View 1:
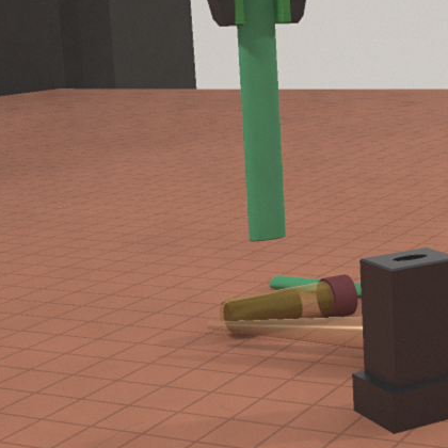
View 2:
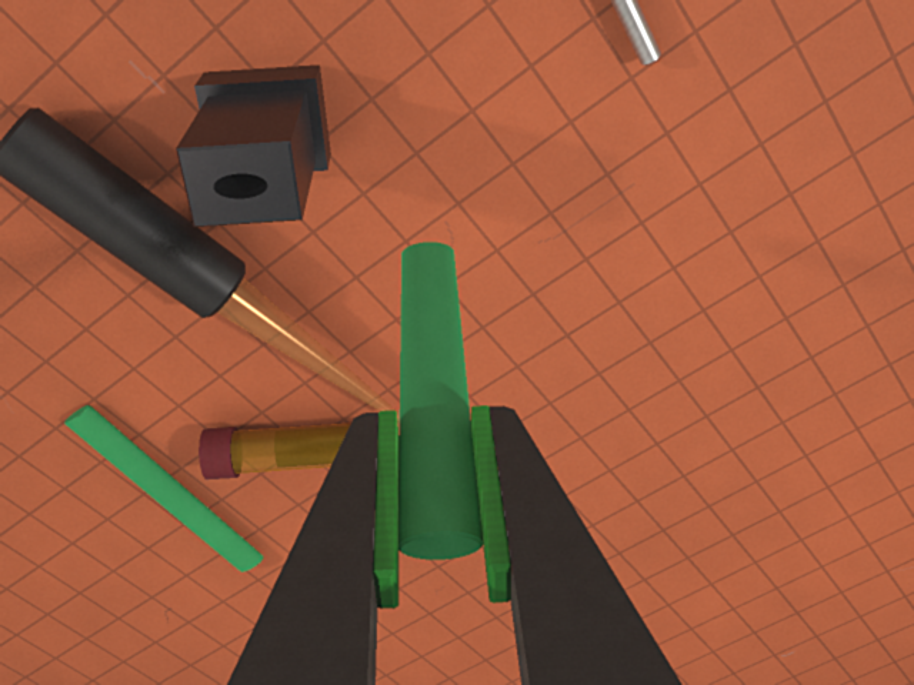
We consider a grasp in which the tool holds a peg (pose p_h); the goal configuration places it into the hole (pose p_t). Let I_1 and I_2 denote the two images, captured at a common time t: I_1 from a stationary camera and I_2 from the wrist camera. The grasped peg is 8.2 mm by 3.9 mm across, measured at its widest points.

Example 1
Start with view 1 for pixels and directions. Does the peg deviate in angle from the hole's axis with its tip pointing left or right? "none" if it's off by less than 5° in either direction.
none
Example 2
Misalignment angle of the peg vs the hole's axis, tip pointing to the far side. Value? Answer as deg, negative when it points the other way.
0
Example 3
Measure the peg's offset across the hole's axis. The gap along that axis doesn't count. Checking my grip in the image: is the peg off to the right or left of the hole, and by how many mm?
Left, 29.9 mm
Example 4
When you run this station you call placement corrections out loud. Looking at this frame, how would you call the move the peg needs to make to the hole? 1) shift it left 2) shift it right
2
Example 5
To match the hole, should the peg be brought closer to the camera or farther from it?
Farther
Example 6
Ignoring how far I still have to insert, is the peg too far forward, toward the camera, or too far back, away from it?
It's too far forward.
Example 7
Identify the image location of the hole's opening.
(409, 257)
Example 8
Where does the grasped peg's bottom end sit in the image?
(267, 238)
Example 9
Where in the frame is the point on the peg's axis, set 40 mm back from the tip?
(257, 45)
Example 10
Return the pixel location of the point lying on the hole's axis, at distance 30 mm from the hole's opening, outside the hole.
(405, 118)
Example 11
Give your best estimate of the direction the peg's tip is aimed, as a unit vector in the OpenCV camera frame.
[0.03, 0.98, 0.18]
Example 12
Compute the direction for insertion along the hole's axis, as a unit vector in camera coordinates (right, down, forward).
[0.03, 0.98, 0.19]
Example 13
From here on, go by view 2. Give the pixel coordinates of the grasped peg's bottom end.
(427, 252)
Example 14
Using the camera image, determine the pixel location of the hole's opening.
(240, 186)
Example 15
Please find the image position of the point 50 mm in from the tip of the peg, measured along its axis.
(437, 467)
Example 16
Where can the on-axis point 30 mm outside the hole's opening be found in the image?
(203, 279)
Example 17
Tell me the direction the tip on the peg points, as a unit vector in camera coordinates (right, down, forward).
[-0.03, -0.55, 0.83]
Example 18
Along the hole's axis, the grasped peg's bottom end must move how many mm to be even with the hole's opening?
6.6 mm
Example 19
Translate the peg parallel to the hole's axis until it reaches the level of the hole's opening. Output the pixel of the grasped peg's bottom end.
(426, 233)
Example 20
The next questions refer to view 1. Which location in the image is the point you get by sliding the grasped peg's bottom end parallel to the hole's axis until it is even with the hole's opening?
(269, 269)
